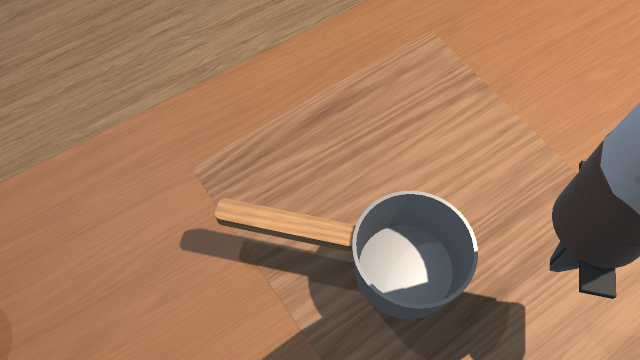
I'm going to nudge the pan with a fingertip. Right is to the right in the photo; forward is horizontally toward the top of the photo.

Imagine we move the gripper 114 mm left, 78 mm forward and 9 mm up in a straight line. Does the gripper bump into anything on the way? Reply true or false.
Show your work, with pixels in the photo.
Path of the gripper's tip: [553, 266] to [418, 181]
Height above the table: 71 mm to 80 mm
Nothing is in the way.
Answer: false
